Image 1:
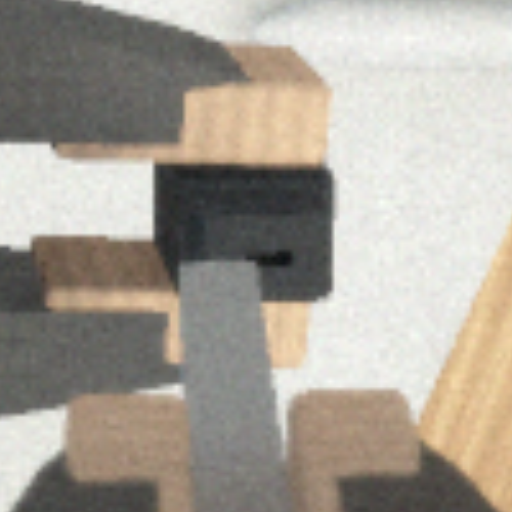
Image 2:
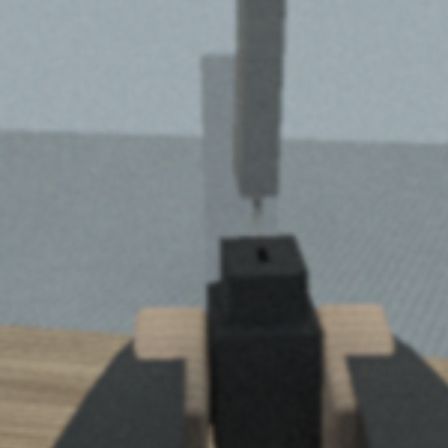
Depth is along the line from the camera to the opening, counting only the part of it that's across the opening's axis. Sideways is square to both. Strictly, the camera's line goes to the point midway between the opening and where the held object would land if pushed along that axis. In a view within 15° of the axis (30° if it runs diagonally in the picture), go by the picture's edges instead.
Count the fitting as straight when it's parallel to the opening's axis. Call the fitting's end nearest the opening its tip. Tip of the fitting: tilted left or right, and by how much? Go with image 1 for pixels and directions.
Right by 7°
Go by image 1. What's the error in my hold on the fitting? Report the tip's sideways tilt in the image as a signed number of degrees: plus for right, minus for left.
7°
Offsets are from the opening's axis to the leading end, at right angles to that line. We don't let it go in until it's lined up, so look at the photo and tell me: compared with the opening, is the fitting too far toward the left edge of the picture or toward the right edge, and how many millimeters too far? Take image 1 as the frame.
Toward the left edge, 4.5 mm
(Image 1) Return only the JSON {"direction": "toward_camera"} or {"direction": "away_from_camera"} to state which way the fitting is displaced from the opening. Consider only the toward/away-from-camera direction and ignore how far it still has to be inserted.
{"direction": "toward_camera"}
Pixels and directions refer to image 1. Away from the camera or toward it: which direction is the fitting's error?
Toward the camera.
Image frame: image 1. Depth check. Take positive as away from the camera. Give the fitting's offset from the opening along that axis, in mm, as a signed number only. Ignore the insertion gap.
-4.3
